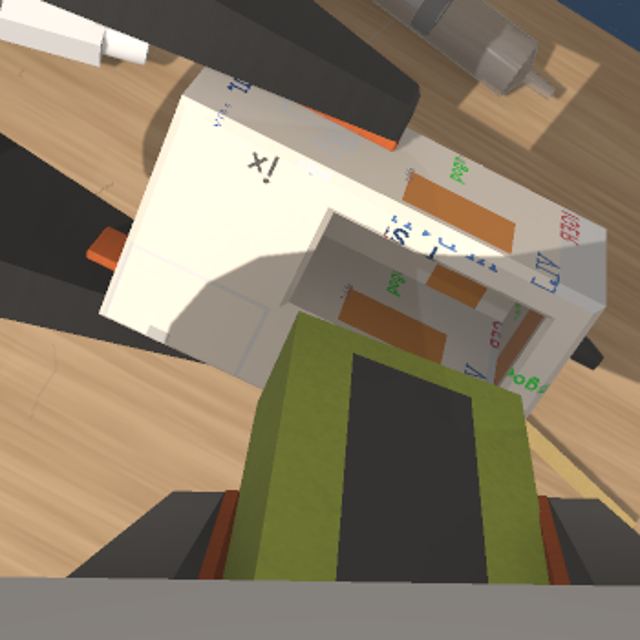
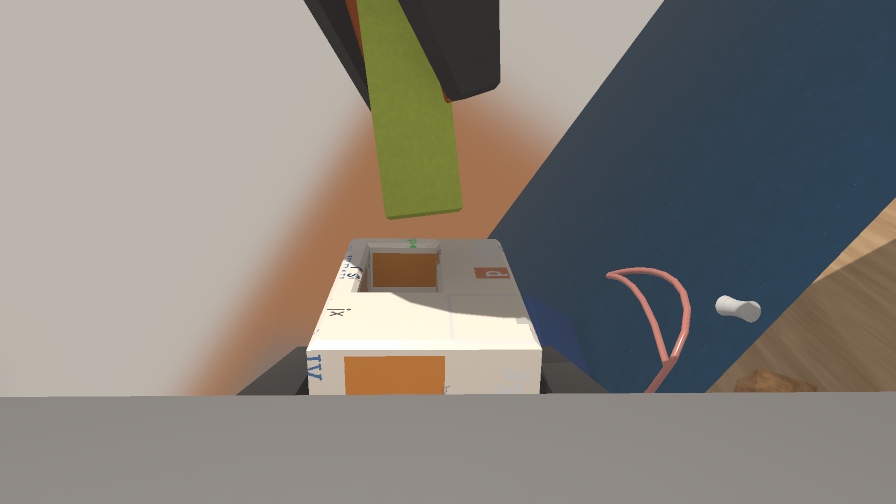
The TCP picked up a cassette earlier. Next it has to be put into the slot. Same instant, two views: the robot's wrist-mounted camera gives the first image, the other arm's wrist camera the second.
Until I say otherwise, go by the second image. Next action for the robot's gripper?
Swing the cassette's rear end 6.9° right and 6.2° closer to the camera, pivoting on its tip. Move the cassette 4.2 mm left. Then guide it straight in.
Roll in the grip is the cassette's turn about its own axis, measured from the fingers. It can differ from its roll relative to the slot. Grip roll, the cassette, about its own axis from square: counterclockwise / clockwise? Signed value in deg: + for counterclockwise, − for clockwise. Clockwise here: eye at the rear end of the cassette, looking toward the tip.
-22.4
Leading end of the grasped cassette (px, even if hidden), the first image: (389, 396)
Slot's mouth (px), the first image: (414, 313)
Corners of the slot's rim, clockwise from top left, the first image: (332, 215), (546, 320), (490, 402), (287, 305)
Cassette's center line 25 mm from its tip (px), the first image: (386, 546)
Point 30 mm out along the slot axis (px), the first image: (370, 483)
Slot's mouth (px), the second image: (400, 264)
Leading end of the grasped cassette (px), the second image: (423, 206)
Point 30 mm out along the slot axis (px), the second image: (399, 98)
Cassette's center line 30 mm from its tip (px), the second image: (402, 33)
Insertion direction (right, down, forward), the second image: [-0.02, 0.95, 0.30]
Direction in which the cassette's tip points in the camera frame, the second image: [0.11, 0.97, 0.21]
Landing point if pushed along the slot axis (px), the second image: (423, 264)
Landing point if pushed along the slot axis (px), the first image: (403, 340)
